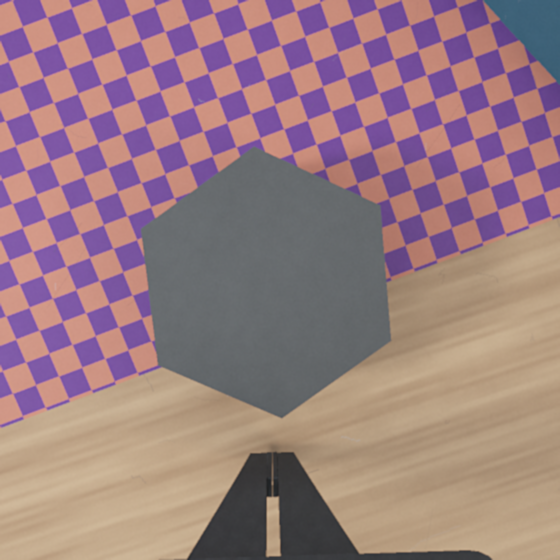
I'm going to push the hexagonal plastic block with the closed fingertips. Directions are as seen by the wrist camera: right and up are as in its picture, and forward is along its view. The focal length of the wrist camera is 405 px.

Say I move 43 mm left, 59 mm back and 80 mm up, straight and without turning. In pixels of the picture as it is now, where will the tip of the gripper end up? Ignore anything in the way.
[87, 236]

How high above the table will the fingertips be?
57 mm

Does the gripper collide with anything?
Yes.
